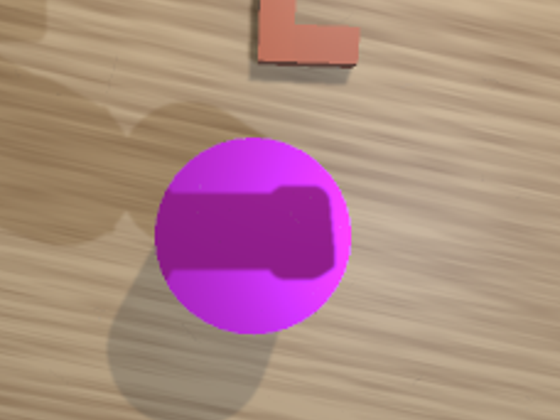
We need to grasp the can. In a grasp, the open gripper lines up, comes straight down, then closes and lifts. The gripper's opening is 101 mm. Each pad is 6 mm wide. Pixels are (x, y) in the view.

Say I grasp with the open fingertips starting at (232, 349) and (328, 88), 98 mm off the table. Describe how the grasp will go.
It's held firmly, and lifts cleanly.
